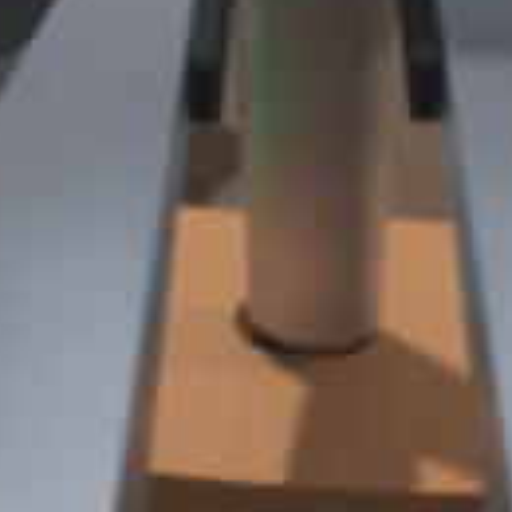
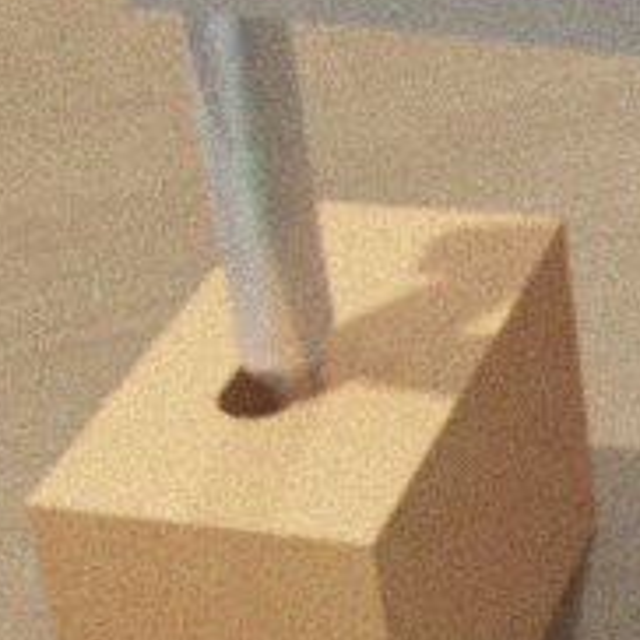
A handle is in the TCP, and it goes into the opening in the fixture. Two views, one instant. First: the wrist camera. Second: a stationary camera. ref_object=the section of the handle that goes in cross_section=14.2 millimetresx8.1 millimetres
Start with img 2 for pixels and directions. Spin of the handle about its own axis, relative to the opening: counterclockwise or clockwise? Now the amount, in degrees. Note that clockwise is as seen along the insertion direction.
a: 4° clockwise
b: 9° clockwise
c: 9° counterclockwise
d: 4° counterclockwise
a
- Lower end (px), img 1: (315, 331)
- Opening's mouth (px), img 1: (306, 321)
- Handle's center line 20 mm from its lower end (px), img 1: (315, 211)
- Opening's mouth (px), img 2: (270, 379)
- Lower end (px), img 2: (292, 367)
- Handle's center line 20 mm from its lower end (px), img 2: (266, 210)
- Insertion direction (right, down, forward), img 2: [0.12, 0.91, 0.39]
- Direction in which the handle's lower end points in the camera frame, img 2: [0.11, 0.91, 0.40]
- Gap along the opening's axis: 1.1 mm
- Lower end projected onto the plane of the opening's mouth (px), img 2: (293, 376)
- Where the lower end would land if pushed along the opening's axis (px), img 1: (315, 337)

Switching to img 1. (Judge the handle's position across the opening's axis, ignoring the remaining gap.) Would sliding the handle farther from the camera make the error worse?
No

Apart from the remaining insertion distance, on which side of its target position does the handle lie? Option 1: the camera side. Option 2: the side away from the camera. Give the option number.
1
